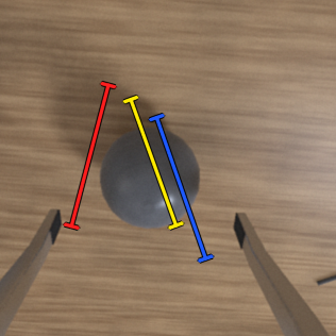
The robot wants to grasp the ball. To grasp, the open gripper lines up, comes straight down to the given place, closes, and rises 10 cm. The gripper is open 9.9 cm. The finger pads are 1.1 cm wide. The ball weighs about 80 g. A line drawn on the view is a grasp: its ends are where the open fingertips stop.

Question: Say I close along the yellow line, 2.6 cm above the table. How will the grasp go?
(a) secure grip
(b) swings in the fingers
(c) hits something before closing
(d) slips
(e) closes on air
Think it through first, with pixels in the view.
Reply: Open fingertips: [130, 99] and [176, 225]
Way in: clear.
The fingers overlap it by 3.7 cm from their tips.
Width at the pads: 6.3 cm
Once gripped, the pads press on it head-on.
Weight: about 80 g
Center of mass: [149, 176], 0.5 cm horizontally from the middle of where it's gripped
The pads can hold that.
Answer: a
